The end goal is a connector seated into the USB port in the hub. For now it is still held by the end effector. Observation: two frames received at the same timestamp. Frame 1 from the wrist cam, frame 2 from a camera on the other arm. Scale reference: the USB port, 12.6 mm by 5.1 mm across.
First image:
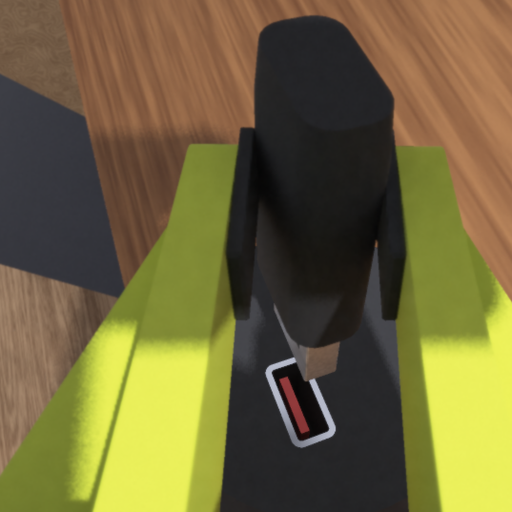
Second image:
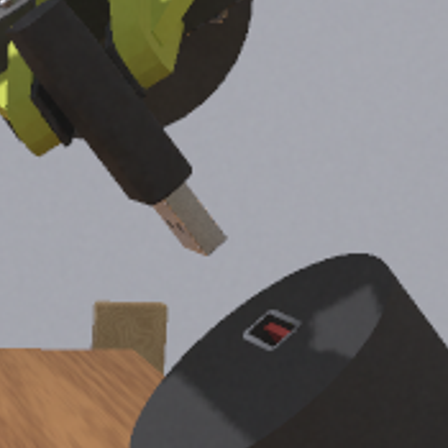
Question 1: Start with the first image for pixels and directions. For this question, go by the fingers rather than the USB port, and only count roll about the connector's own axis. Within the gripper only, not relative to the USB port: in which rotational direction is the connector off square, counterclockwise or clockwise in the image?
Counterclockwise
